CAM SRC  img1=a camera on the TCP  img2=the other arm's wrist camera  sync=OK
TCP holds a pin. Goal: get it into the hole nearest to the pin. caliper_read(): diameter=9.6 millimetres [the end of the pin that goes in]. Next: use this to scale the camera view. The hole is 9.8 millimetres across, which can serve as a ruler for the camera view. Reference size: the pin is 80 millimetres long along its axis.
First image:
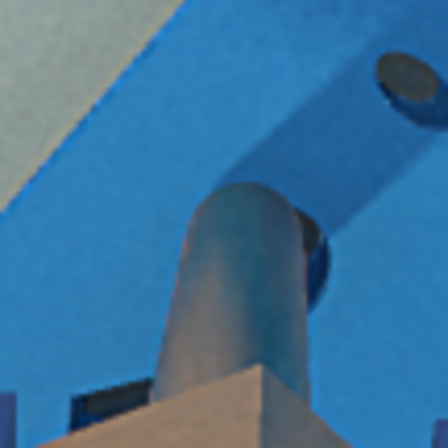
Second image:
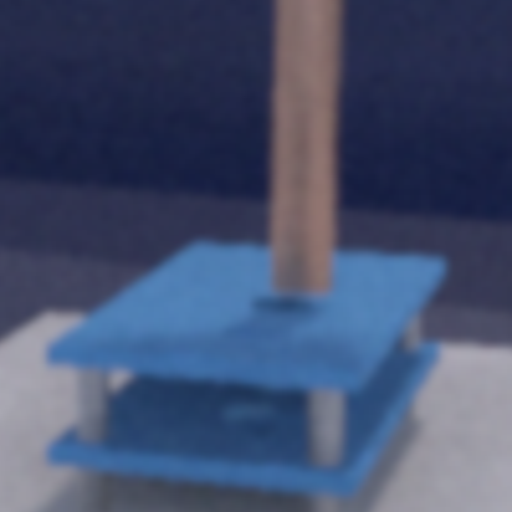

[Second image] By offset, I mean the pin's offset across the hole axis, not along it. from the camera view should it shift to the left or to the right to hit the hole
to the left
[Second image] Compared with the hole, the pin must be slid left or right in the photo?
Left
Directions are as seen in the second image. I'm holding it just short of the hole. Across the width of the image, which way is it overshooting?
To the right.
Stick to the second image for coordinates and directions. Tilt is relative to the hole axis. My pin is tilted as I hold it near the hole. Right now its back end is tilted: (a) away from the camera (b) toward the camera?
a
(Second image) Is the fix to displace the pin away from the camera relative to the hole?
Yes
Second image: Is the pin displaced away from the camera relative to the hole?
No
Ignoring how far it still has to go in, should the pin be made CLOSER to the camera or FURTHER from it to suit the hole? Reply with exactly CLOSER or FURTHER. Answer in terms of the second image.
FURTHER
